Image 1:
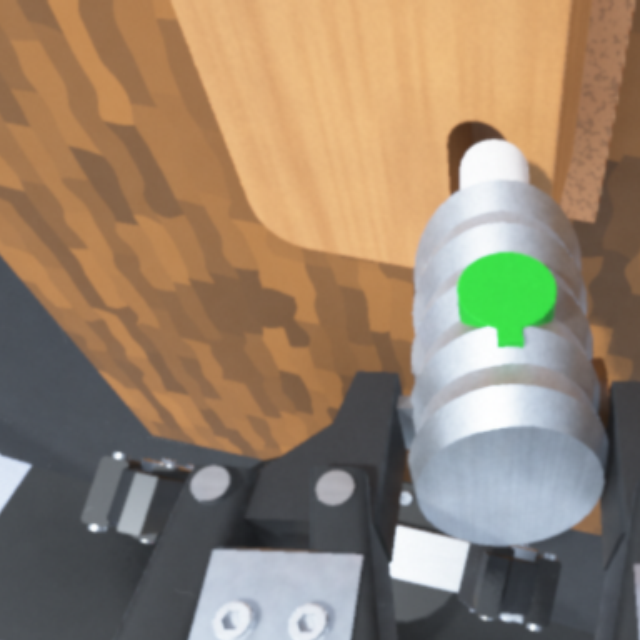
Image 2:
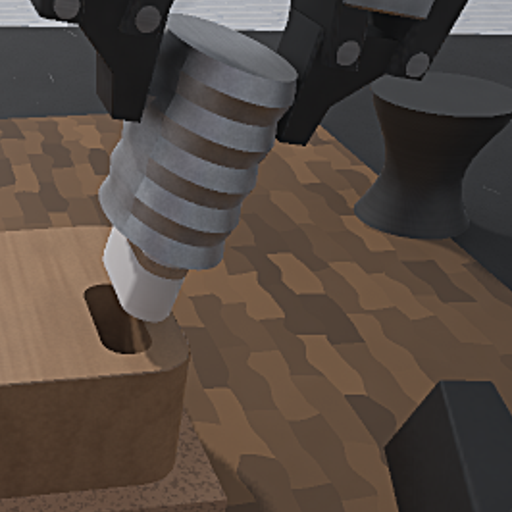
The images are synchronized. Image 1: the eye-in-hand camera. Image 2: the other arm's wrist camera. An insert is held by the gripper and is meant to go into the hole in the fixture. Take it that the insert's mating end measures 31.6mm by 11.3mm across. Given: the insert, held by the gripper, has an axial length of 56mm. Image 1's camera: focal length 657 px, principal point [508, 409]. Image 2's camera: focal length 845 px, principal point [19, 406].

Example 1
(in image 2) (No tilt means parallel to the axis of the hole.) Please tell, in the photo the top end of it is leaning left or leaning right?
right

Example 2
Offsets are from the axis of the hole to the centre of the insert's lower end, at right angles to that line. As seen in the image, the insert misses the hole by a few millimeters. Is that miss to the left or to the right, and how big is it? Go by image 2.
To the right, 3.5 mm

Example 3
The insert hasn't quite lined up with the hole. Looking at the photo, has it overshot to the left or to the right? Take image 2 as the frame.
It has overshot to the right.

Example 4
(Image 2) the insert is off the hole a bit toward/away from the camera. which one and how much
away, 3.7 mm

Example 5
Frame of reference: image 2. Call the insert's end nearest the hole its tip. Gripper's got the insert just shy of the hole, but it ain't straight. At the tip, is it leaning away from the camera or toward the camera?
Toward

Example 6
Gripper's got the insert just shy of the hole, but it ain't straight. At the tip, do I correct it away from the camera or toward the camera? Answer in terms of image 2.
Away
